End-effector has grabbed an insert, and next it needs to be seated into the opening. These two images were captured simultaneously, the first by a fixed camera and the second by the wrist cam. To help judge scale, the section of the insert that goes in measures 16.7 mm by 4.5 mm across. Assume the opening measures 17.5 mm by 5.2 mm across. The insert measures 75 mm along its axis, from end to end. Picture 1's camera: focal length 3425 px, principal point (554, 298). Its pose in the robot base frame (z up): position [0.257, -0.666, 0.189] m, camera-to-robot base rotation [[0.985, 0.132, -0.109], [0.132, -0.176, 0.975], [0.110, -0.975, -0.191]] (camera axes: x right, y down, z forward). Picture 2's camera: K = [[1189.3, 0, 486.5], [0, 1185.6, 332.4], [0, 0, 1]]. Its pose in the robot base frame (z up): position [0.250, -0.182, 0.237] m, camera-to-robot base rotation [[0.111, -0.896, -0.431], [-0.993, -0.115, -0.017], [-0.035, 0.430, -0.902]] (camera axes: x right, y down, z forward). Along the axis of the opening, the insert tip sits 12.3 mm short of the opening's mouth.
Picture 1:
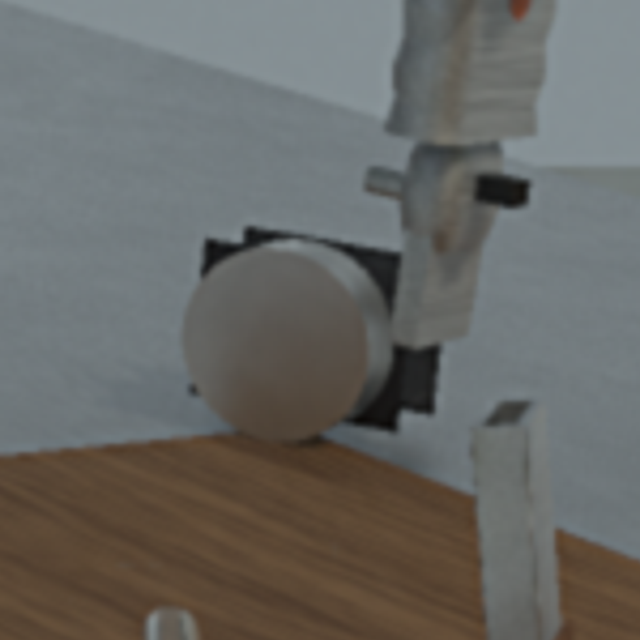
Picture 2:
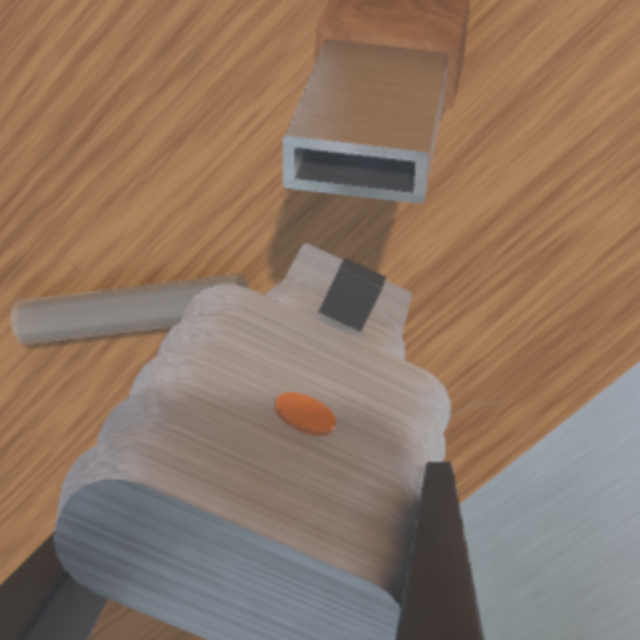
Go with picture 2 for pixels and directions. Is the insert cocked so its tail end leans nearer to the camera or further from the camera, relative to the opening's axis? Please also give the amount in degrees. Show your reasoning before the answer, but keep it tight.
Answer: Tip at (352, 280)
50 mm back along its center line: (287, 446)
If it were straight, that would be at (285, 533)
The difference has a component of 75.9 px nearer to the camera
At about 6.77 px/mm, that's 75.9 / 6.77 = 11.2 mm
Its tail end leans asin(11.2 / 50) = 13° that way, so its tip points further from the camera
=> 13° nearer
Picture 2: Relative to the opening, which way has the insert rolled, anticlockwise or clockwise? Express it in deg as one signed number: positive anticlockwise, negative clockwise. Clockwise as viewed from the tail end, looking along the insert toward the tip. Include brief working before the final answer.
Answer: Across its tip, its midline runs from (301, 256) to (403, 304)
Matched to the opening, that would run from (296, 273) to (408, 286)
So it's rolled about 20° clockwise
=> -20
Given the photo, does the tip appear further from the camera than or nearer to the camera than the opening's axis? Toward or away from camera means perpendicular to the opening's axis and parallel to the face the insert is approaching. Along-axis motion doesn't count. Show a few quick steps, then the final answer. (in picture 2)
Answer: Picture 2: tip at (352, 280), opening at (354, 170)
Picture 1: tip at (429, 339), opening at (507, 413)
Let g be the gap along the axis, d the offset away from picture 2's camera, and s the offset to the right in picture 2
s ≈ 4.0 mm
In picture 2 it looks 14.9 mm out along the axis: 0.49 g + 0.87 d - 0.02 s = 14.9
In picture 1 it looks 12.0 mm out along the axis: 0.98 g + 0.07 d - 0.19 s = 12.0
Solving: g = 12.3 mm, d = 10.3 mm
=> Further
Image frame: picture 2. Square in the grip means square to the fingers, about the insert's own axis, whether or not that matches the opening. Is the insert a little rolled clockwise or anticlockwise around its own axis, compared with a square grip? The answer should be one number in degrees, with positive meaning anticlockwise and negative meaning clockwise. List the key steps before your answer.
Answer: Across its tip, its midline runs from (301, 256) to (403, 304)
Square in the fingers, that would run from (297, 282) to (408, 277)
So it's rolled about 30° clockwise
=> -30
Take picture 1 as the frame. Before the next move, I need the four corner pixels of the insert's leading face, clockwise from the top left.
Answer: (390, 342), (442, 330), (466, 336), (415, 348)
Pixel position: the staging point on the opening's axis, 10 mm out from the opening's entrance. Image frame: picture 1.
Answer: (503, 348)
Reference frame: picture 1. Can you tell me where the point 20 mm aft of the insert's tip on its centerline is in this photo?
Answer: (449, 210)
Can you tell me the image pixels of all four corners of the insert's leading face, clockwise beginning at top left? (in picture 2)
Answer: (307, 243), (409, 291), (397, 316), (295, 268)
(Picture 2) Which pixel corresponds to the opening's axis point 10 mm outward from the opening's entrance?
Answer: (344, 204)
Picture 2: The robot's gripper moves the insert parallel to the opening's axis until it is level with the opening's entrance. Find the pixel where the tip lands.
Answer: (364, 235)
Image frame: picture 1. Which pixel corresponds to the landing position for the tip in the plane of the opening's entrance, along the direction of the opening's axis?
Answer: (435, 418)
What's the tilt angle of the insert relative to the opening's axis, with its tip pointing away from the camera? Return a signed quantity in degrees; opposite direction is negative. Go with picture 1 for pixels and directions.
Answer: 2
